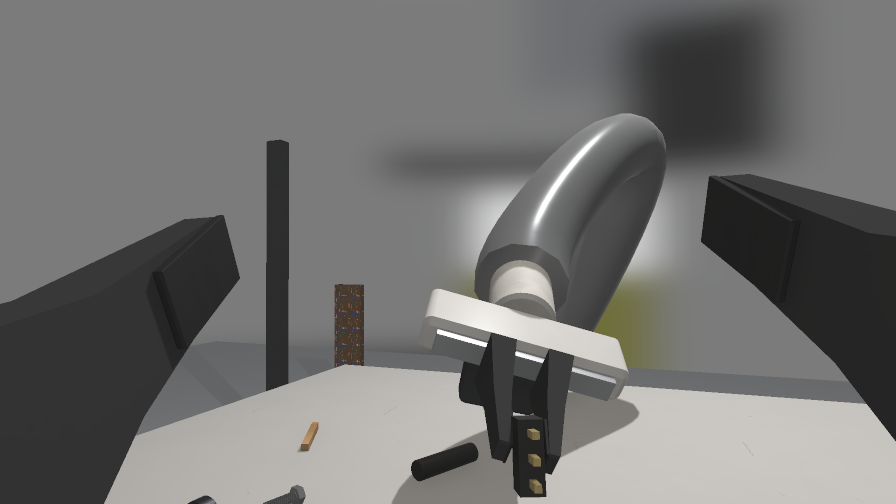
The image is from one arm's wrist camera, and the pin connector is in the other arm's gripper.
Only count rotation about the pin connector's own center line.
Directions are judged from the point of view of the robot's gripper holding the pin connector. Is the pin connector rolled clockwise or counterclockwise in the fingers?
clockwise

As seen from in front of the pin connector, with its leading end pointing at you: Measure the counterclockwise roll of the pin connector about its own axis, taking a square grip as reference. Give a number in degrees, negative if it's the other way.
16

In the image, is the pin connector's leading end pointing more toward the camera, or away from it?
toward
